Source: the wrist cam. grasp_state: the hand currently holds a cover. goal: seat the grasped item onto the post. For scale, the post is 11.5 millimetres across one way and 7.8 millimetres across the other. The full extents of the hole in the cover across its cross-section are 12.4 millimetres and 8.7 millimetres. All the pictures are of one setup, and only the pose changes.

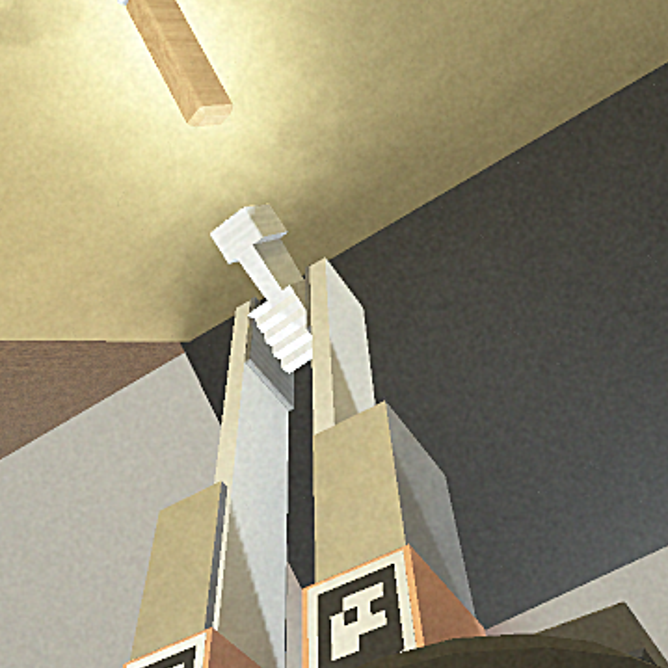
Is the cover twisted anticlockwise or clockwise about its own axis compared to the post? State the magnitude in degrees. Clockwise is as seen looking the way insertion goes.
21° clockwise
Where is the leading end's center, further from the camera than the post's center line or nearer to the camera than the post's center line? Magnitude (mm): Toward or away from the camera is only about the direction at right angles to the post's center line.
3.1 mm further
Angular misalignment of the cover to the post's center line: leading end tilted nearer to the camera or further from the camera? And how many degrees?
6° nearer

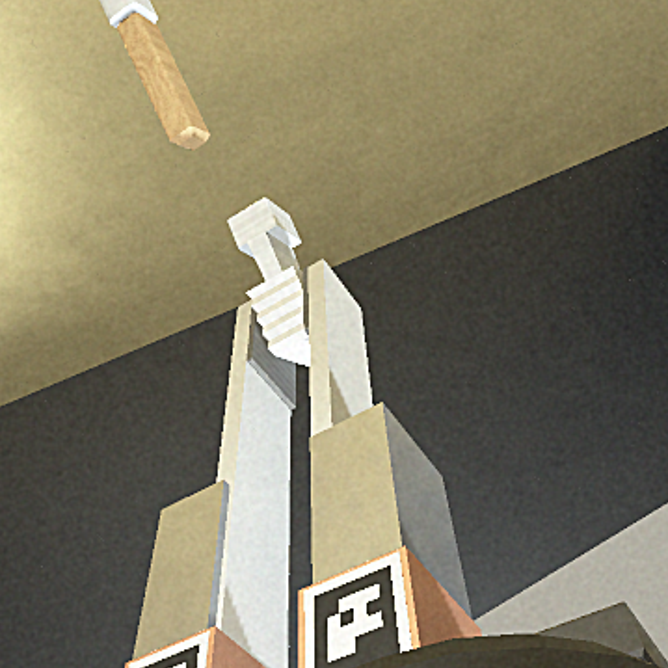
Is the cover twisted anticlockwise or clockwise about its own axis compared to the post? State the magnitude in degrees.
3° clockwise
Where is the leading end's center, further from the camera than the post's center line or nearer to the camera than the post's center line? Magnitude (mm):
3.1 mm nearer
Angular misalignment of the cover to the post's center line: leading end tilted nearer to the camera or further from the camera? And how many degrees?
11° further

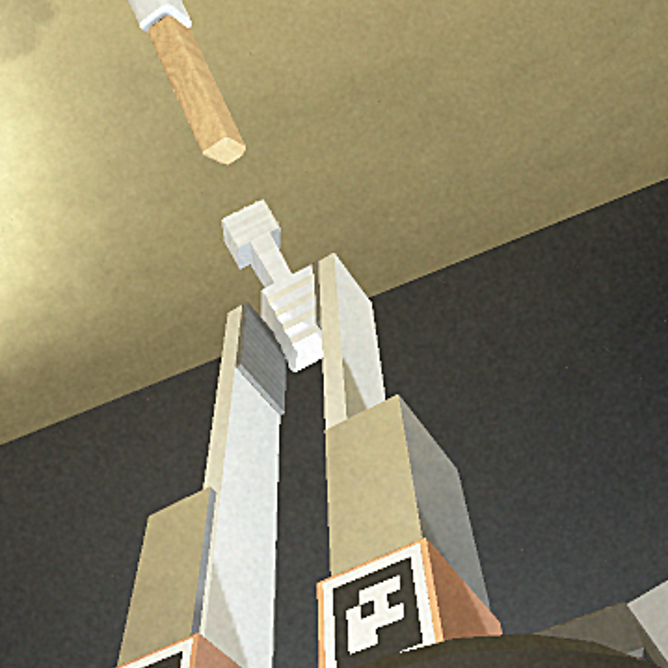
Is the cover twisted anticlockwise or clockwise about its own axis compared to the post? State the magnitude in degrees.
28° clockwise
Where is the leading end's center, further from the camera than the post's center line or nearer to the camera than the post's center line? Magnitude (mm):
11.4 mm further
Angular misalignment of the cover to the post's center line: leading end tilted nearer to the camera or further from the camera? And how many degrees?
2° further
